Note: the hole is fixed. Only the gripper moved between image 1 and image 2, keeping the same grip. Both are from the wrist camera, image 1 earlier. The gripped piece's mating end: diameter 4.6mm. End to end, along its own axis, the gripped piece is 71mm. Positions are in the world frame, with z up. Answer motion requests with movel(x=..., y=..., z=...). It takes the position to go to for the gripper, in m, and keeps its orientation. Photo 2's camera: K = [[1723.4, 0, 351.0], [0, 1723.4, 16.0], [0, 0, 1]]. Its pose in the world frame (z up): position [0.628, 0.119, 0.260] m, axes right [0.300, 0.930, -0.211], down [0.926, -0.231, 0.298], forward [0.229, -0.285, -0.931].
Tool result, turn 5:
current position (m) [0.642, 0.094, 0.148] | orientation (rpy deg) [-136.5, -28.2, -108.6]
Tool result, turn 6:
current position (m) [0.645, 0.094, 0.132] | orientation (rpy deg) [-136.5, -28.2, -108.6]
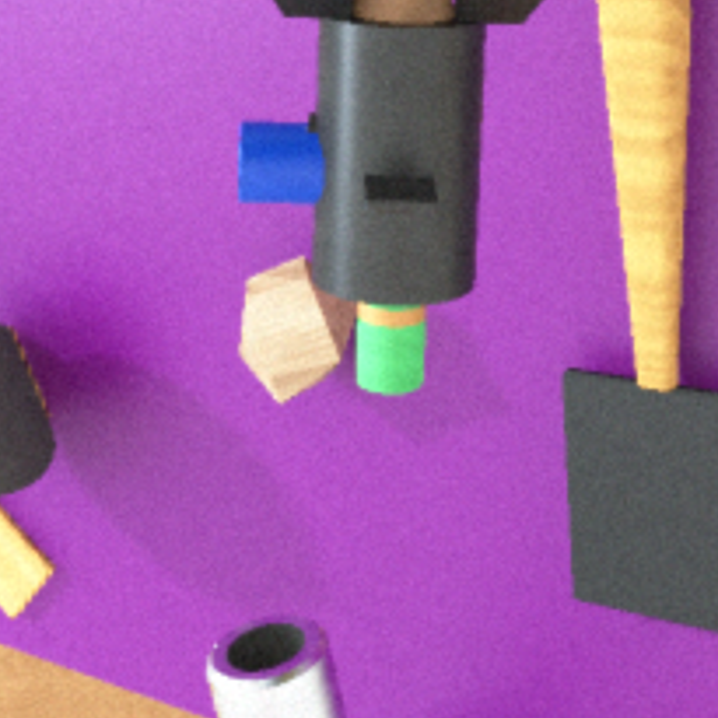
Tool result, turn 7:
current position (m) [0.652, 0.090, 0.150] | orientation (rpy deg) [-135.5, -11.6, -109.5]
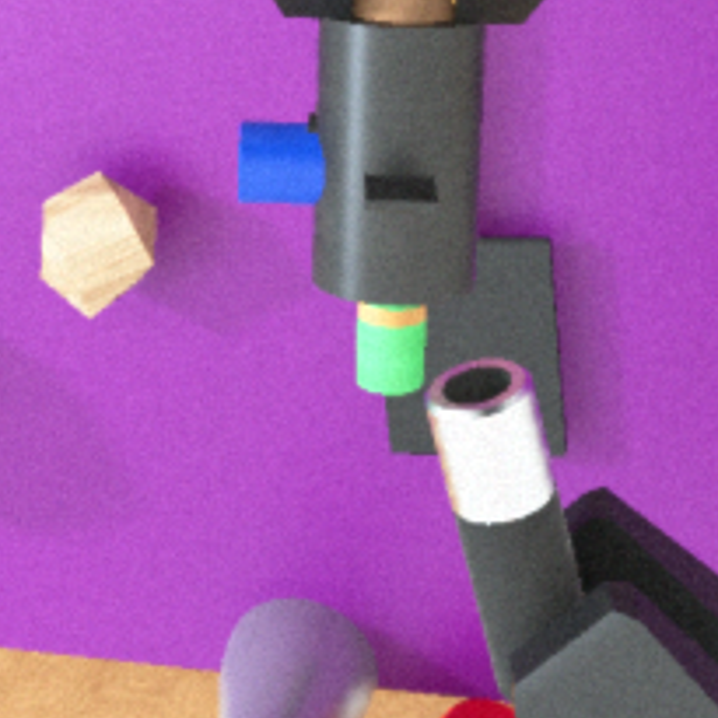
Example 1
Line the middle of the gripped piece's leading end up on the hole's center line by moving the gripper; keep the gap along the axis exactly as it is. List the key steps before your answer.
Now at [0.652, 0.090, 0.150]
Move by [0.000, 0.006, 0.000]
x: 0.652 + 0.000 = 0.652
y: 0.090 + 0.006 = 0.096
z: 0.150 + 0.000 = 0.150
Answer: movel(x=0.652, y=0.096, z=0.150)

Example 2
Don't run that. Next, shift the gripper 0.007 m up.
movel(x=0.652, y=0.090, z=0.157)

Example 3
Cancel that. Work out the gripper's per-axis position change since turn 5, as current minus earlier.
[0.010, -0.004, 0.002]
